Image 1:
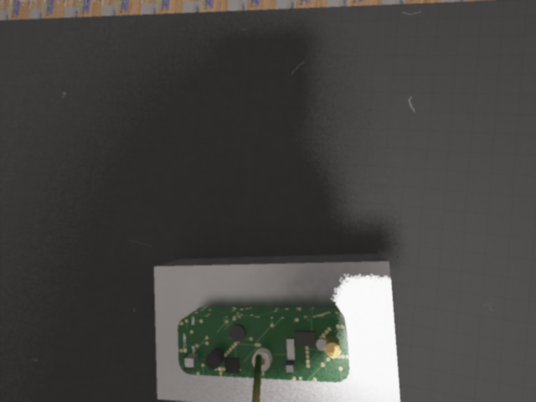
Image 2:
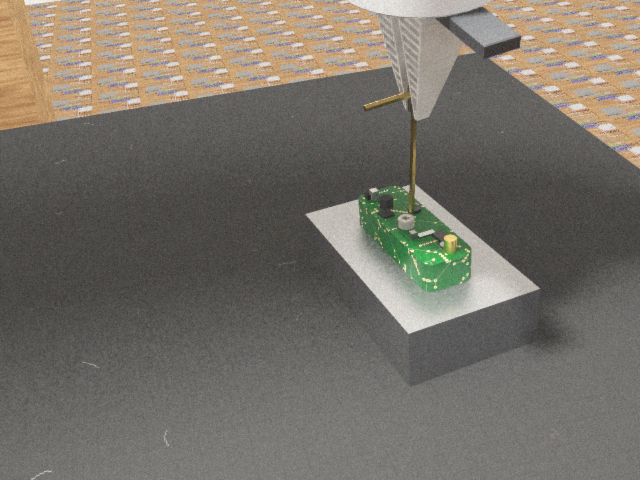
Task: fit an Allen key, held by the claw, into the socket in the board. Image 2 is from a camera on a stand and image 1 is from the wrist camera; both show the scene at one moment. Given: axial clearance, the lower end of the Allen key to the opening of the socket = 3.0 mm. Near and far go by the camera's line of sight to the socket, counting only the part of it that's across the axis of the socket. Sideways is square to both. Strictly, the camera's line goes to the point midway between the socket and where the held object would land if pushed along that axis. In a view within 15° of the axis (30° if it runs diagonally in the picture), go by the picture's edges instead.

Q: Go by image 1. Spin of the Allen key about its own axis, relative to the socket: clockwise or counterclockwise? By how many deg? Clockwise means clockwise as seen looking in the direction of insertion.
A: Unclear from this view: probably between 18 degrees clockwise and 15 degrees counterclockwise. A closer look or another angle would help.
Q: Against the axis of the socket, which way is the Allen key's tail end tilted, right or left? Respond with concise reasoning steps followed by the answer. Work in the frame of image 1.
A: Tip at (258, 357)
20 mm back along its center line: (257, 384)
If it were straight, that would be at (246, 380)
The difference has a component of 10.9 px right
At about 2.66 px/mm, that's 10.9 / 2.66 = 4.1 mm
Its tail end leans asin(4.1 / 20) = 12° that way, so its tip points left
Final answer: Right
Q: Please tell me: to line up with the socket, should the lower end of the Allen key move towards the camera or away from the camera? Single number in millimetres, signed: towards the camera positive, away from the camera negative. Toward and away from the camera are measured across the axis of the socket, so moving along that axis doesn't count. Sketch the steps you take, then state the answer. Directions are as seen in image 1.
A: Image 1: tip at (258, 357), socket at (260, 362)
Image 2: tip at (411, 211), socket at (406, 217)
Let g be the gap along the axis, d the offset away from image 1's camera, and s the offset to the right in image 1
s ≈ -1.8 mm
In image 1 it looks -1.2 mm out along the axis: 0.46 g + 0.89 d + 0.01 s = -1.2
In image 2 it looks 3.4 mm out along the axis: 0.86 g + 0.02 d - 0.51 s = 3.4
Solving: g = 3.0 mm, d = -2.9 mm
Final answer: -2.9
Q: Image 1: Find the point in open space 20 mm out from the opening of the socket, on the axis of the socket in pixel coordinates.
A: (249, 385)
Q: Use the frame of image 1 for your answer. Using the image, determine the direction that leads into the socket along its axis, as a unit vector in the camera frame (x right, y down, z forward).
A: [0.20, 0.06, 0.98]
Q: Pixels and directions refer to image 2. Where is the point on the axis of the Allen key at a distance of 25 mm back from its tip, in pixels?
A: (412, 174)
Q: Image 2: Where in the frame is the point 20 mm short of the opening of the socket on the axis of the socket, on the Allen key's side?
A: (405, 184)
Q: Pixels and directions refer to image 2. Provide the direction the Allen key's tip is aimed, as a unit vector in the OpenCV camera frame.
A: [0.06, 0.72, 0.69]
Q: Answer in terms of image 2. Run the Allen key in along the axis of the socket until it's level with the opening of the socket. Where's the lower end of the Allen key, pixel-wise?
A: (411, 215)
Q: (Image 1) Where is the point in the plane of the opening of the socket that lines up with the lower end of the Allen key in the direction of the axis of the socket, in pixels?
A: (260, 354)
